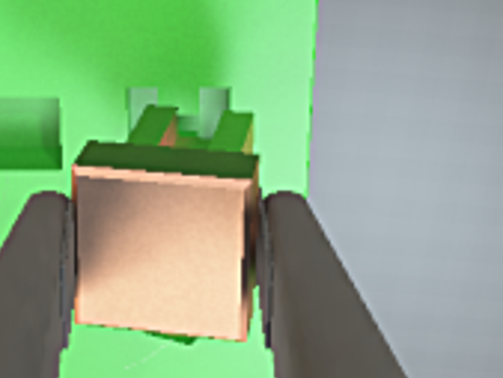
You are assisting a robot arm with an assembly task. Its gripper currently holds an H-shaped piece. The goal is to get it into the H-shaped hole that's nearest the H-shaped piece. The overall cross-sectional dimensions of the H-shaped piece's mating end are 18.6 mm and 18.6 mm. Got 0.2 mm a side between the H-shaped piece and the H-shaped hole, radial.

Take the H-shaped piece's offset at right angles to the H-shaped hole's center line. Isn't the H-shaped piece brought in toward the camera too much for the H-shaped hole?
Yes

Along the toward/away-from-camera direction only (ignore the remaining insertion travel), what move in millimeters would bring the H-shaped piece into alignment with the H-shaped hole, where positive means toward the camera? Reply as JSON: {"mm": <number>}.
{"mm": -2.0}

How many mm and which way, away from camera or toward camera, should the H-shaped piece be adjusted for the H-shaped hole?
2.0 mm away from the camera.

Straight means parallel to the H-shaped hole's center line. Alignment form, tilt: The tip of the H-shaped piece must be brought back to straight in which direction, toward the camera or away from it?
The tip must be brought back 5° toward the camera.

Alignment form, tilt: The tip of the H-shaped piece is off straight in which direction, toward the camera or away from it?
The tip is off straight by 5° away from the camera.

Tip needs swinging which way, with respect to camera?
Toward the camera.

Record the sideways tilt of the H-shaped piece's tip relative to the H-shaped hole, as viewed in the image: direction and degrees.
Right, 11°

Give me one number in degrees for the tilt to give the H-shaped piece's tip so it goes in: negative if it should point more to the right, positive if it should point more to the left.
+11°

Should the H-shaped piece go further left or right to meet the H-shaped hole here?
left

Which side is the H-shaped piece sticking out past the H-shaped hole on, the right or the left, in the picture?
right

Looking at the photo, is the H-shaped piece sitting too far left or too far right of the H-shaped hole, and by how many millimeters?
Too far right, 3.5 mm
